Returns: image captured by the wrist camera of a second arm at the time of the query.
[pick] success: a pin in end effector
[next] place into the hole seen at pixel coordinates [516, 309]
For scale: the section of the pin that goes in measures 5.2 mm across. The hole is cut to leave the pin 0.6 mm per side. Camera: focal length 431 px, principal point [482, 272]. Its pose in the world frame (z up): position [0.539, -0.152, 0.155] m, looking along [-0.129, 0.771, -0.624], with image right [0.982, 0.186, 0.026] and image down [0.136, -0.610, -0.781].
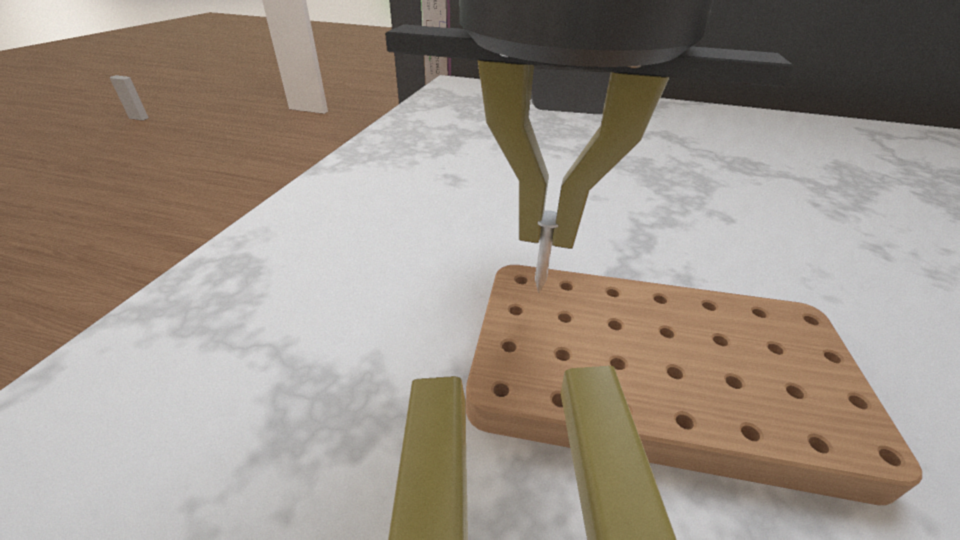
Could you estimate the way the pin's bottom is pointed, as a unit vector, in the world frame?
[0.00, 0.00, -1.00]
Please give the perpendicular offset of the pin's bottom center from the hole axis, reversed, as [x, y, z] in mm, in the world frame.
[-9.4, 0.3, 0.0]
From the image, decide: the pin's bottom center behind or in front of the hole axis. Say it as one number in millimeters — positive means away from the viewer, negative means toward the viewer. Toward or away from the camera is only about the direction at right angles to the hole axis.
-1
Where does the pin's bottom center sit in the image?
[538, 292]
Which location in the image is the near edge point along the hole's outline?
[515, 314]
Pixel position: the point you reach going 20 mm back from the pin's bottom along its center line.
[544, 256]
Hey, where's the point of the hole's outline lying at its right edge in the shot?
[522, 310]
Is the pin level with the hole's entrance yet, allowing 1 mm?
no
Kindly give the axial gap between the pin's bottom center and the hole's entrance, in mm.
12
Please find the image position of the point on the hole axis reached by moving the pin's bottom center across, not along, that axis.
[518, 289]
